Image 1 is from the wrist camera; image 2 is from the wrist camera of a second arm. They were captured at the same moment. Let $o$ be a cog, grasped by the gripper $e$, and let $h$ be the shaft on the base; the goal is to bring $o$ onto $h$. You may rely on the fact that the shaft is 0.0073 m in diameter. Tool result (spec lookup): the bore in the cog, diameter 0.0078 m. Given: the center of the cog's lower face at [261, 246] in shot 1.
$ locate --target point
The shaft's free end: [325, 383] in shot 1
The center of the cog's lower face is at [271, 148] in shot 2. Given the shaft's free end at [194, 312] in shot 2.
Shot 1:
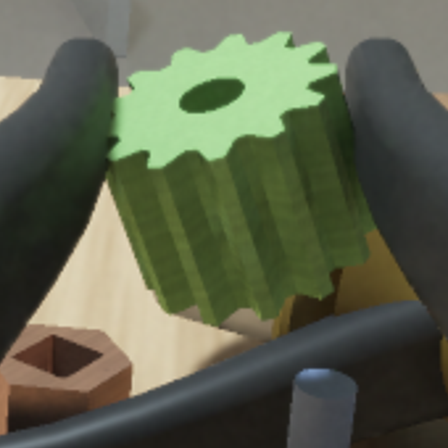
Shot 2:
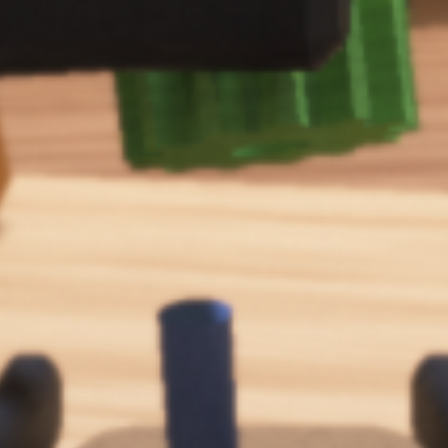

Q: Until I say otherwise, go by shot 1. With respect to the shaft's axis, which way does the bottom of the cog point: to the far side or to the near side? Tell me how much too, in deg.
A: 14 deg to the far side

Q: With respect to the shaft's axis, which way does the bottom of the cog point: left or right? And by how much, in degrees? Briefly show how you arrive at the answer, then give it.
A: Bottom at [261, 246]
20 mm back along its center line: [214, 102]
If it were straight, that would be at [278, 84]
The difference has a component of 60.2 px left
At about 8.81 px/mm, that's 60.2 / 8.81 = 6.8 mm
Its upper end leans asin(6.8 / 20) = 20° that way, so its bottom points right
=> 20 deg right

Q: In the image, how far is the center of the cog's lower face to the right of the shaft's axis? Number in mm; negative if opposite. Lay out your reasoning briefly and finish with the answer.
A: Bottom at [261, 246], shaft at [325, 383]
Gap along the axis ≈ 13.9 mm
Pushed straight on, it lands at [250, 354]
Its miss has a component of 78.4 px left
Scale that way ≈ 8.46 px/mm
Offset = 78.4 / 8.46 = 9.3 mm
=> -9.3

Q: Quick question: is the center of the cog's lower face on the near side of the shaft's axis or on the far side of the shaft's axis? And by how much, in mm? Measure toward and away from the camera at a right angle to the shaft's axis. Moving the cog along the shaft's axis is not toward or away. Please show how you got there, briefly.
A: Shot 1: bottom at [261, 246], shaft at [325, 383]
Shot 2: bottom at [271, 148], shaft at [194, 312]
Let g be the gap along the axis, d the offset away from shot 1's camera, and s the offset to the right in shot 1
s ≈ -9.3 mm
In shot 1 it looks 14.5 mm out along the axis: 0.89 g + 0.46 d + 0.01 s = 14.5
In shot 2 it looks 8.3 mm across the axis (right is positive): 0.91 d - 0.41 s = 8.3
Solving: g = 13.8 mm, d = 4.9 mm
=> 4.9 mm to the far side
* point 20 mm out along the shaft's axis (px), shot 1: [345, 223]
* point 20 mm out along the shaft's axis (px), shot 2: [182, 107]
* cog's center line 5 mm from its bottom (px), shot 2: [265, 97]
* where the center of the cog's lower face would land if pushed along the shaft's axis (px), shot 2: [275, 282]

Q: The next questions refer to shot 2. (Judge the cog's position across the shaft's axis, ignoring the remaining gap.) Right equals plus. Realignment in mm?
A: -8.1 mm
